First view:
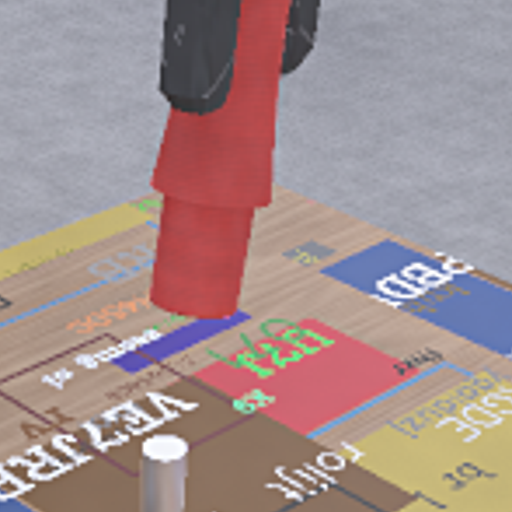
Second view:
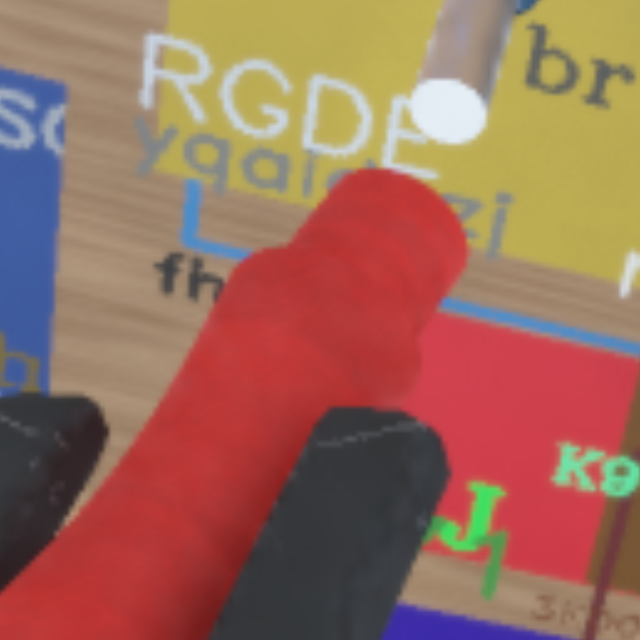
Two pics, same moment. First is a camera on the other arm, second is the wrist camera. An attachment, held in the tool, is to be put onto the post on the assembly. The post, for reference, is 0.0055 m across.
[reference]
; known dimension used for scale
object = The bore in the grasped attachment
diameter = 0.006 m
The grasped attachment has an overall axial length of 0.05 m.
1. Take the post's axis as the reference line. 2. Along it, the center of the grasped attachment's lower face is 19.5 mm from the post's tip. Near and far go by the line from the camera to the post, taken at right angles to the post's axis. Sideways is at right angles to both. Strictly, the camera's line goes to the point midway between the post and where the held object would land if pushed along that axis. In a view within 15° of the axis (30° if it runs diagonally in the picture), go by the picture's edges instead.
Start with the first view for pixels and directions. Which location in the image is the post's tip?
(164, 447)
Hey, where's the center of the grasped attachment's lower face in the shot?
(192, 305)
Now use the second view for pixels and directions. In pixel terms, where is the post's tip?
(447, 111)
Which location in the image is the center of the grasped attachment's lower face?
(399, 228)
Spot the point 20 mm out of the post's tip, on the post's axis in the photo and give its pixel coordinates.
(399, 269)
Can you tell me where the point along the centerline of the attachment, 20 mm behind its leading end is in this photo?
(265, 410)
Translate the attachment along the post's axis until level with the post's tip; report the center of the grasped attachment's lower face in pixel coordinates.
(447, 76)
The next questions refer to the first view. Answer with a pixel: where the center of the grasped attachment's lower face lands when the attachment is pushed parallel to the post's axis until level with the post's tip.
(184, 456)
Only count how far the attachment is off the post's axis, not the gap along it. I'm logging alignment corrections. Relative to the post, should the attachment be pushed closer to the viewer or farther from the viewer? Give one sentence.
It should be pushed farther from the viewer.
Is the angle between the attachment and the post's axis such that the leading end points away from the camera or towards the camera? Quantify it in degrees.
12° towards
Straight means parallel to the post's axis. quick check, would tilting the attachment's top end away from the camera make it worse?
yes
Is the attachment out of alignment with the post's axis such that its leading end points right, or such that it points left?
Left
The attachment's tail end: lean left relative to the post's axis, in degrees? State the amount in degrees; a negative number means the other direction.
-6
